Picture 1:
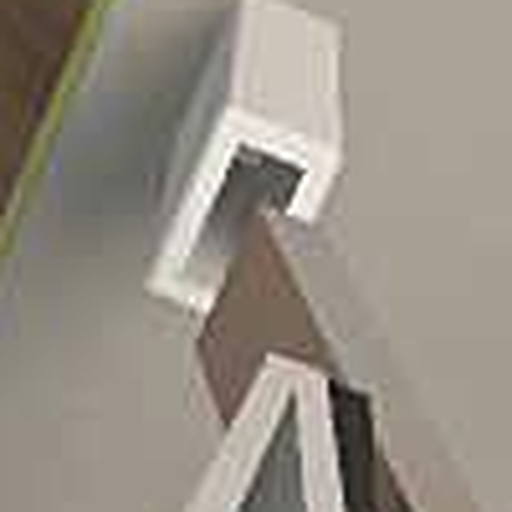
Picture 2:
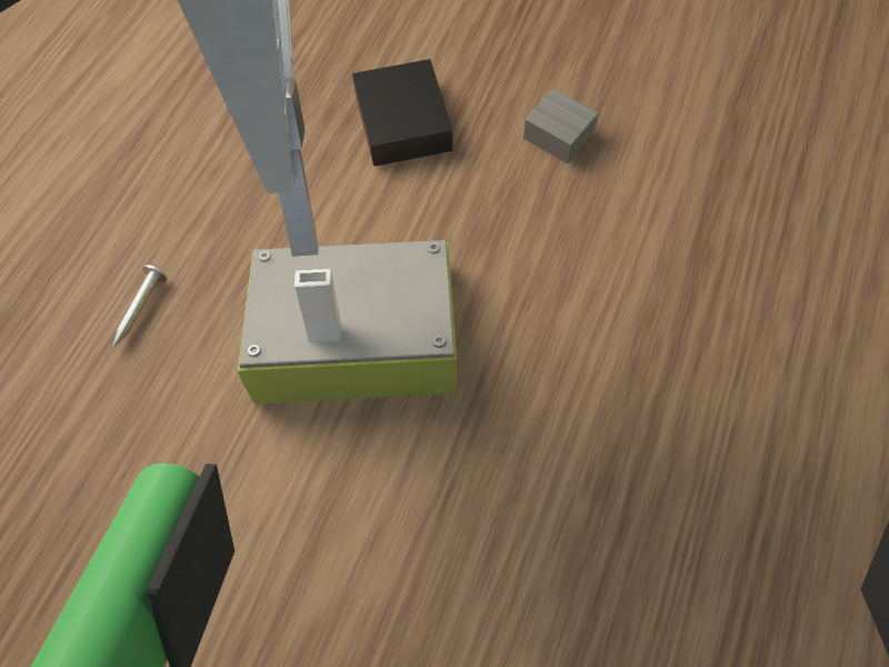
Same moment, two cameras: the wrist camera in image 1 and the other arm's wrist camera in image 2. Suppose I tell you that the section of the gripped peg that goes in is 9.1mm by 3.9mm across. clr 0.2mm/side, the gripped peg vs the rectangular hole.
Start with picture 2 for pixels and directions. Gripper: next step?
Swing the gripped peg's tail end 12 deg nearer to the camera, pivoting on its tip. Move the gripped peg 0.6 mm to the right and 1.0 mm nearer to the camera. Then slide it straight in.
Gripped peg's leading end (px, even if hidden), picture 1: [255, 282]
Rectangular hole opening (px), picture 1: [241, 224]
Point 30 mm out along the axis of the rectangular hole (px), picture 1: [221, 420]
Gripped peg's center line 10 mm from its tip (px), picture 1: [289, 356]
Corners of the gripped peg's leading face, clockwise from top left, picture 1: [261, 211], [306, 227], [249, 351], [205, 336]
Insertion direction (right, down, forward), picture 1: [0.00, -0.30, 0.95]
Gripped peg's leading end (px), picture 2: [306, 253]
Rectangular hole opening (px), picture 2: [312, 277]
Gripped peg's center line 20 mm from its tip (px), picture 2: [295, 204]
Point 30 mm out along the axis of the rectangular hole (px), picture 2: [299, 216]
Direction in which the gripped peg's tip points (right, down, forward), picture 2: [0.06, 0.76, 0.65]
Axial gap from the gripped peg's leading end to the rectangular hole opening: 11.4 mm
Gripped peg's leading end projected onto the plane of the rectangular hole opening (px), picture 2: [310, 275]
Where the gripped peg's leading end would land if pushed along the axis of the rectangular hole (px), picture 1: [260, 218]
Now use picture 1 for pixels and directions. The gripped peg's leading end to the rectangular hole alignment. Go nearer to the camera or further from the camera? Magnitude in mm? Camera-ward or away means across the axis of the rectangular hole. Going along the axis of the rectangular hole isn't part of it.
Further, 0.5 mm
